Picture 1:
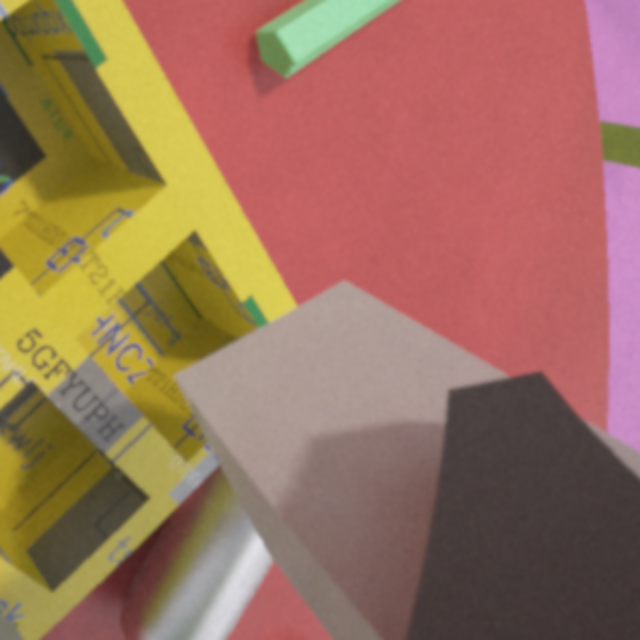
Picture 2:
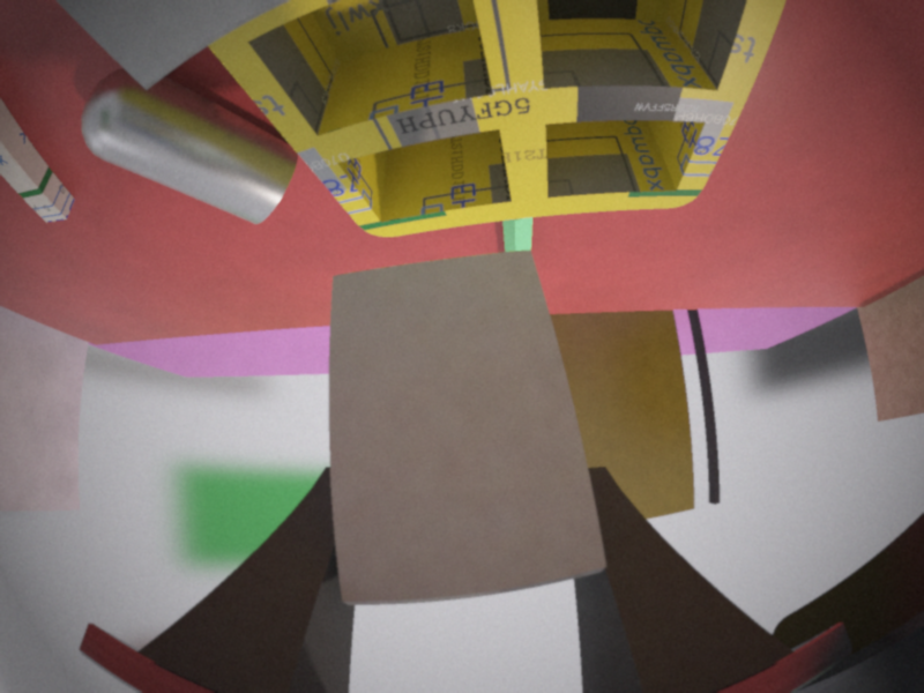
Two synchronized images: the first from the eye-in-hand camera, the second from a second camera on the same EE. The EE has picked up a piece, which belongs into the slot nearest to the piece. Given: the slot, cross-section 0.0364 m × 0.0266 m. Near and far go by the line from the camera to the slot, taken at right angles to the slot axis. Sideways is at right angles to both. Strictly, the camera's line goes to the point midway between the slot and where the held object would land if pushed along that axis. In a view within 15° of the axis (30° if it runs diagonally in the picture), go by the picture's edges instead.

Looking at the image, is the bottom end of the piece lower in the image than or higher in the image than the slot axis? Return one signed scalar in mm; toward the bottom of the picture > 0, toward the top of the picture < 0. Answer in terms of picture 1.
-0.6
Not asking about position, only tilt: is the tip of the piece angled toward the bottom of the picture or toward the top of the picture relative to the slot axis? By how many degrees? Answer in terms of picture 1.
8 degrees up
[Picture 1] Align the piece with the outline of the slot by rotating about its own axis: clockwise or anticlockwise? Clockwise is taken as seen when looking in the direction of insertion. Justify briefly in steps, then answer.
Across its tip, its midline runs from (227, 468) to (370, 381)
Matched to the slot, that would run from (234, 479) to (365, 370)
So it's rolled about 11° clockwise
Answer: Anticlockwise
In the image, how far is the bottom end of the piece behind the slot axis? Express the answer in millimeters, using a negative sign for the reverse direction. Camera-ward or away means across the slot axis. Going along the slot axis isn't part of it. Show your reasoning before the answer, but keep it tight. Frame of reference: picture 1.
Picture 1: tip at (301, 424), slot at (190, 354)
Picture 2: tip at (436, 298), slot at (430, 181)
Let g be the gap along the axis, d the offset away from picture 1's camera, and s the offset downward in picture 1
s ≈ -0.6 mm
In picture 1 it looks 18.6 mm out along the axis: 0.63 g + 0.77 d = 18.6
In picture 2 it looks 1.2 mm across the axis (right is positive): -0.86 d - 0.5 s = 1.2
Solving: g = 30.8 mm, d = -1.0 mm
Answer: -1.0
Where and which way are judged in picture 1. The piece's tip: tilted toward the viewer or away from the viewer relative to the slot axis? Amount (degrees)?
10 degrees away
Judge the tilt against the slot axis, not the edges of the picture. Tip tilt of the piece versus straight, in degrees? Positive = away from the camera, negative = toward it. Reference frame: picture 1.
+10°
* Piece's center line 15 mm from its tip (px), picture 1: (355, 478)
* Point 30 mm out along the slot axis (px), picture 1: (300, 429)
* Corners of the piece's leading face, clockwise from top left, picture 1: (179, 374), (339, 285), (396, 461), (267, 543)
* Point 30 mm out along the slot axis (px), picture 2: (430, 295)
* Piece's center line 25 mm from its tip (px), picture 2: (451, 417)
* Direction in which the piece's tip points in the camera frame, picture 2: [-0.14, -0.88, 0.45]
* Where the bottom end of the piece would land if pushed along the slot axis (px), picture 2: (435, 181)
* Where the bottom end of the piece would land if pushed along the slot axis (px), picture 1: (188, 348)
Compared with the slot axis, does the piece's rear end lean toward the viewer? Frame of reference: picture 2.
Yes
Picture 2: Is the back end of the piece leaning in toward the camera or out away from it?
toward
